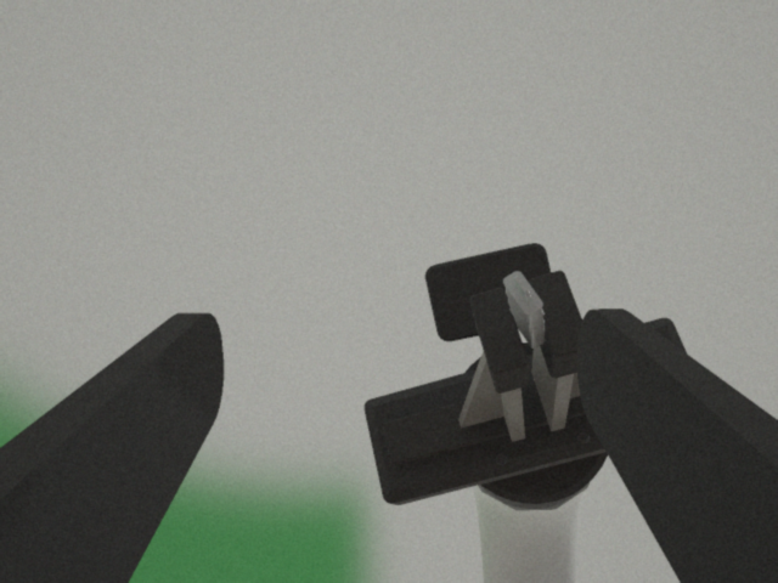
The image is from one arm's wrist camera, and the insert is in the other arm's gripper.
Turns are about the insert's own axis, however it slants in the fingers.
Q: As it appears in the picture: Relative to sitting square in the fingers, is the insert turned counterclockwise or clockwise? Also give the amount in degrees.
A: counterclockwise, 16°
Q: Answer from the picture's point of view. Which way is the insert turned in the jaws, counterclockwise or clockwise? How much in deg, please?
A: counterclockwise, 16°
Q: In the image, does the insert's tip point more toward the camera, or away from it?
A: toward
